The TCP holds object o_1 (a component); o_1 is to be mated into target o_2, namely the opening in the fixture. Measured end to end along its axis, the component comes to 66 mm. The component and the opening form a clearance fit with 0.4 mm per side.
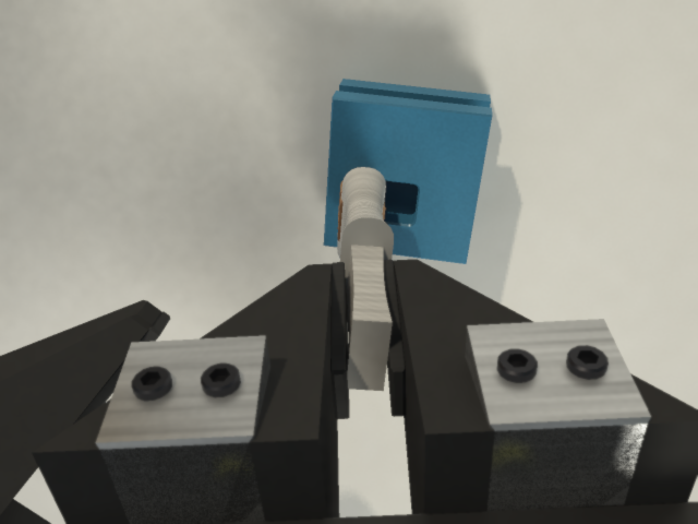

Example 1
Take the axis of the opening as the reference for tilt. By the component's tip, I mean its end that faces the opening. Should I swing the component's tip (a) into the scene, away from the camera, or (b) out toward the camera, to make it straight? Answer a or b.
b

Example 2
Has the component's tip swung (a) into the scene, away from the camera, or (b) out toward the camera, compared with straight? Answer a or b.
a

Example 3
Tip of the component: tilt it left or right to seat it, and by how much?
Right by 8°

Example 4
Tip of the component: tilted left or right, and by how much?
Left by 8°

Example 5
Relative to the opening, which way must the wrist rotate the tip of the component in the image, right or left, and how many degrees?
Right, 8 degrees

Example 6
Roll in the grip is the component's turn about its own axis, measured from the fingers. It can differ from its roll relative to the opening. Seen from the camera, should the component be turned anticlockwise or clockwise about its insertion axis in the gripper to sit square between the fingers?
Anticlockwise

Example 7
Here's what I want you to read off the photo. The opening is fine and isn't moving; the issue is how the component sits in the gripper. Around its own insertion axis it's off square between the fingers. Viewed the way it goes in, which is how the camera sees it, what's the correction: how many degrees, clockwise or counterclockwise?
8 degrees counterclockwise

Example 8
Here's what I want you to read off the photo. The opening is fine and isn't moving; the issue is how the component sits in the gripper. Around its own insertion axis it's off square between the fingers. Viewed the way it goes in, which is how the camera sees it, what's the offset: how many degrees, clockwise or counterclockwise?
8 degrees clockwise

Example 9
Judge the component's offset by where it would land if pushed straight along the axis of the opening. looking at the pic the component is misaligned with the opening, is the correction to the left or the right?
to the right

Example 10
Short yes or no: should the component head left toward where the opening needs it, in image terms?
No
